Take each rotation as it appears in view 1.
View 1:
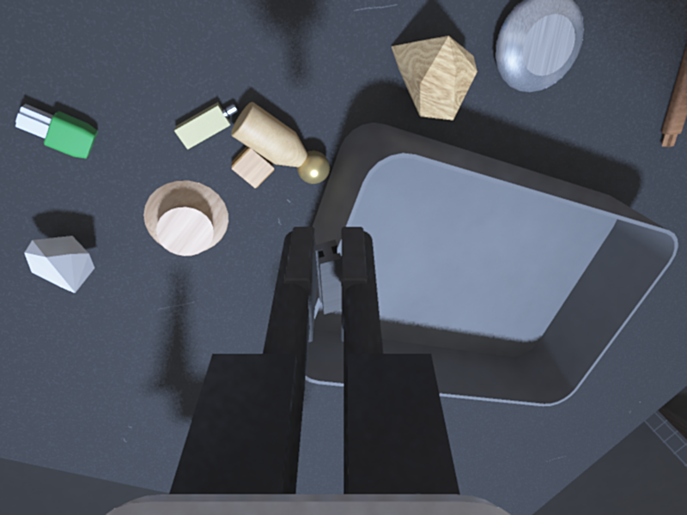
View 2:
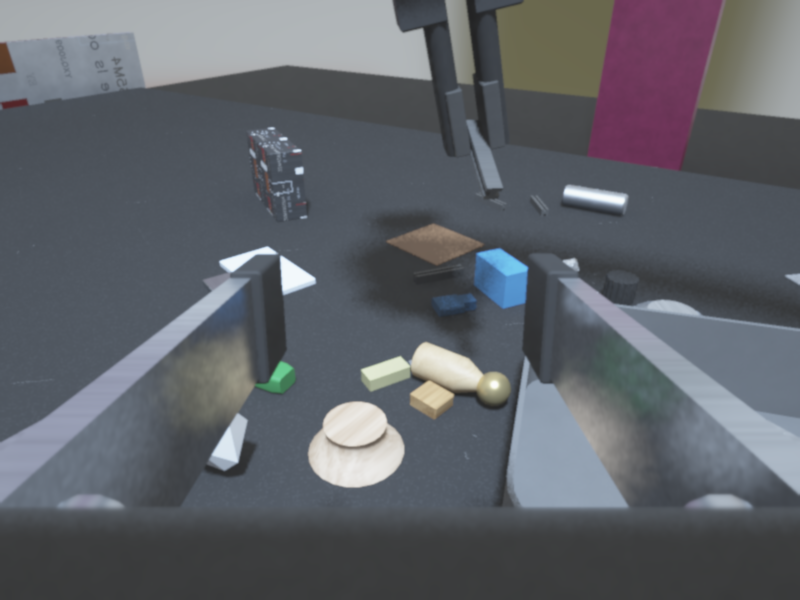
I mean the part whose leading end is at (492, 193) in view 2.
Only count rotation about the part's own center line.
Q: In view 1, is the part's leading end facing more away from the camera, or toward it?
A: Away

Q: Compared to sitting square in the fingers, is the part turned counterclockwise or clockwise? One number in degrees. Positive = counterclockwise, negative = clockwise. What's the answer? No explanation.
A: 17

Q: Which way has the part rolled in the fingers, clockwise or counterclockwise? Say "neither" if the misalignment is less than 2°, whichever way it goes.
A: Counterclockwise
